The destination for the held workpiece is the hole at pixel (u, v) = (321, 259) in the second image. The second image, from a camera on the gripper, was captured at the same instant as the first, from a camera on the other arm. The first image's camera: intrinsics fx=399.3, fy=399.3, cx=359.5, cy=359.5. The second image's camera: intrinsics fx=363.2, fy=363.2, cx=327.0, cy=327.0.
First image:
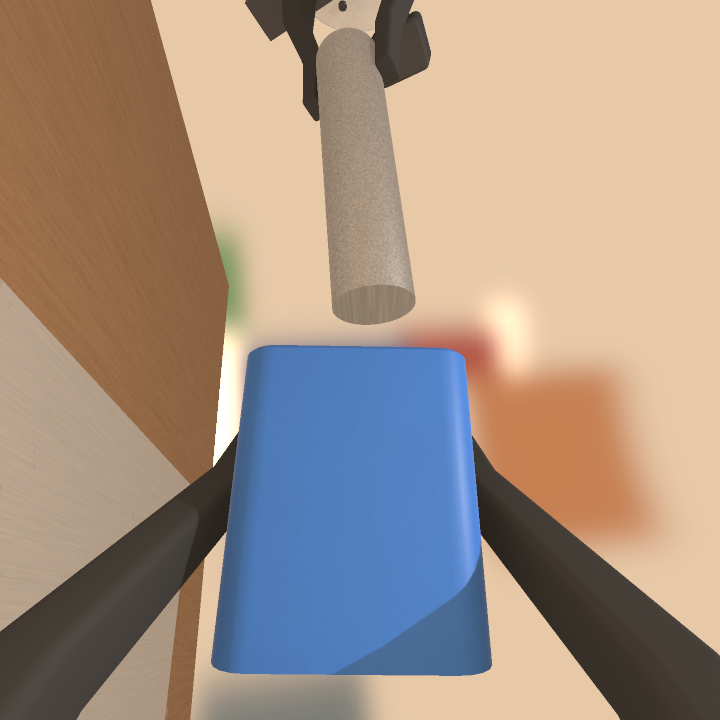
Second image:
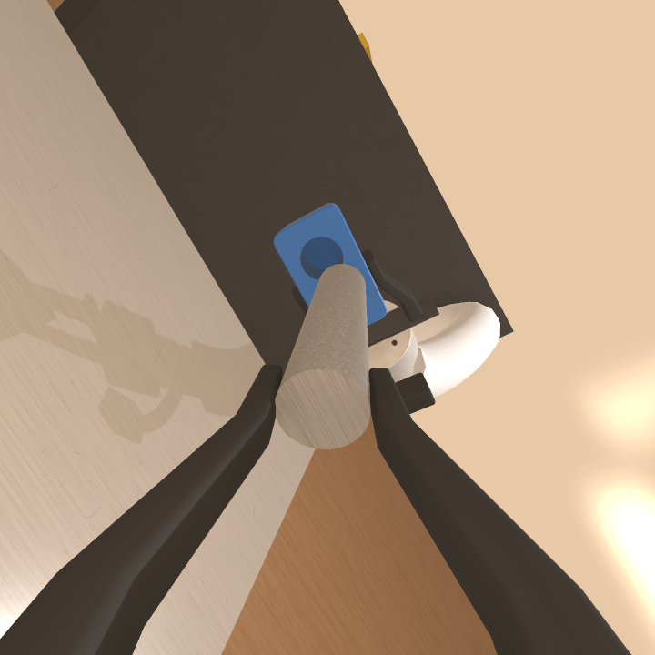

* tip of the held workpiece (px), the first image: (373, 306)
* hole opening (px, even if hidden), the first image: (354, 409)
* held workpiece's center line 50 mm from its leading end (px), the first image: (361, 188)
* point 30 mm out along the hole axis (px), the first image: (356, 330)
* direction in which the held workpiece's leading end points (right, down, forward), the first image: [0.08, 0.93, -0.35]
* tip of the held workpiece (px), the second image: (341, 287)
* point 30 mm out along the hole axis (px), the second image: (320, 268)
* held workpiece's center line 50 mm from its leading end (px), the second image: (336, 319)
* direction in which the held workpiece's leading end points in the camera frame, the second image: [0.08, -0.40, 0.91]
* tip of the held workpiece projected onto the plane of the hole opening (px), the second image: (340, 275)
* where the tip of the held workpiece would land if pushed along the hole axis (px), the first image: (374, 398)
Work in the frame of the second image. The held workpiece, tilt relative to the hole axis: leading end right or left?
right
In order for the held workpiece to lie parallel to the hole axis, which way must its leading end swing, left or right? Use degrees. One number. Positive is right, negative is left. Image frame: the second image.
-5
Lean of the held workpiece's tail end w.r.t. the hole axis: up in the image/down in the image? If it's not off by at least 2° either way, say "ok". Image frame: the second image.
down
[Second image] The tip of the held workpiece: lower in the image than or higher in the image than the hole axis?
lower
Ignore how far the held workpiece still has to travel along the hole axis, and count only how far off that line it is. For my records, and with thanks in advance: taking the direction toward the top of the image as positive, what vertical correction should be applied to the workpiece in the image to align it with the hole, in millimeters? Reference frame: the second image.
+11.0 mm
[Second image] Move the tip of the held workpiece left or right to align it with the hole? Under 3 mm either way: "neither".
left
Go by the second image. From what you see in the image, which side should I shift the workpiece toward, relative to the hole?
The left
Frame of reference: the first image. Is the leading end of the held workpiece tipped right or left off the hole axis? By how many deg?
right, 5°
